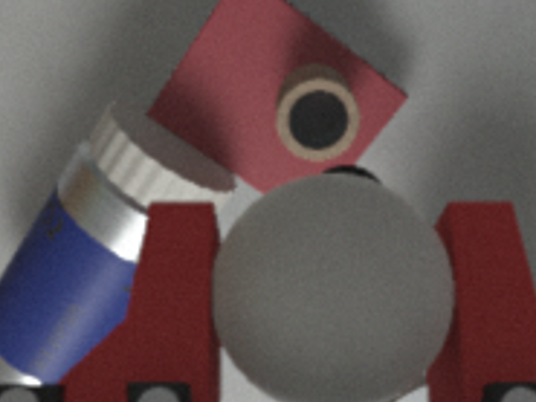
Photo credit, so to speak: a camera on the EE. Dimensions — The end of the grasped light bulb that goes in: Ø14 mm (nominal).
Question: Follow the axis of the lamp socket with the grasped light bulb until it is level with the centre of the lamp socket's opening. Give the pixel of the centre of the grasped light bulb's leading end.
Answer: [320, 106]

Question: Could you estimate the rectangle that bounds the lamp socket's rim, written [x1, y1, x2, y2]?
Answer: [287, 90, 348, 150]

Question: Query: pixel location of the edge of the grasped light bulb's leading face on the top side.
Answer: [348, 163]

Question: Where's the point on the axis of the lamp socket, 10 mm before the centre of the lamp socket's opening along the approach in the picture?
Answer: [320, 131]

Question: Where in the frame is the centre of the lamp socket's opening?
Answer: [318, 120]

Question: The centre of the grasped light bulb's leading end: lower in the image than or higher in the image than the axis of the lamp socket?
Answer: higher

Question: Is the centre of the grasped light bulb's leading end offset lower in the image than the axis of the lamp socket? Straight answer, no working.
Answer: no

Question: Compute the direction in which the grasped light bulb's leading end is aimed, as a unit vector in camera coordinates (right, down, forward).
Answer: [0.16, -0.44, 0.88]

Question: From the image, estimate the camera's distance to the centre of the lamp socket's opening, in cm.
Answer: 17.9 cm

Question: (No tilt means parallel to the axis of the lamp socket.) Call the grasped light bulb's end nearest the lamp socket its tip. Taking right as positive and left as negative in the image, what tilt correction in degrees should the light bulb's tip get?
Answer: -9.3°

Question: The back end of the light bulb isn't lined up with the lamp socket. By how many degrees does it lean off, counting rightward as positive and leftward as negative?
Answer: -9.3°
